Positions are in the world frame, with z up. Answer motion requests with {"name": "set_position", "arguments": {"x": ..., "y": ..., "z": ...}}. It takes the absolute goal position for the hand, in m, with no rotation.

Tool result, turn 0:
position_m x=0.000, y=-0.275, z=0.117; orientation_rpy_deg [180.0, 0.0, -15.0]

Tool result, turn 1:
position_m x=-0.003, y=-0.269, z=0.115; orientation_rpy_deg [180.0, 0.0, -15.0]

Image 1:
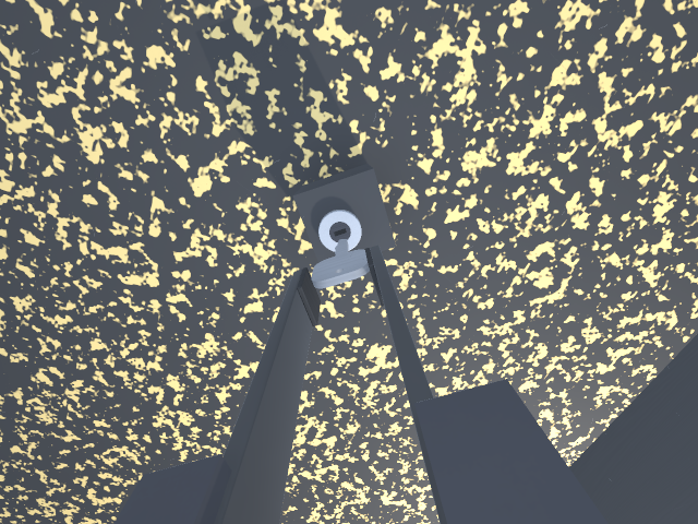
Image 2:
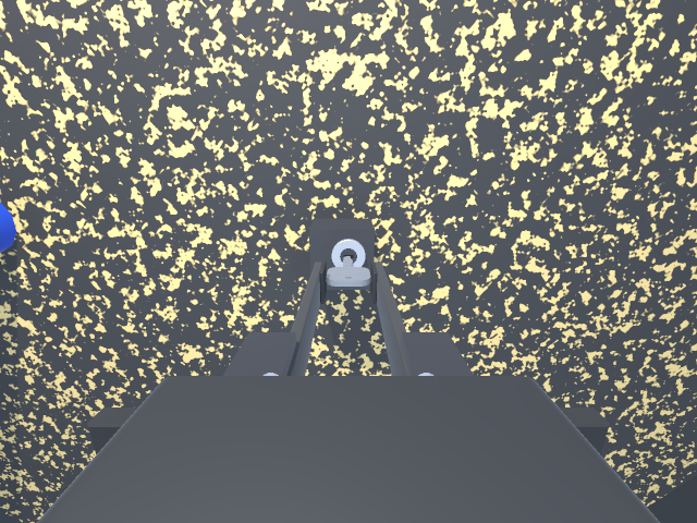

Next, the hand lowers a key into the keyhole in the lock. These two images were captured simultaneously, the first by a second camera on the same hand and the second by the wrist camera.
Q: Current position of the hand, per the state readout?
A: x=-0.003, y=-0.269, z=0.115

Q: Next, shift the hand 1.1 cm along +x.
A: {"name": "set_position", "arguments": {"x": 0.008, "y": -0.269, "z": 0.115}}
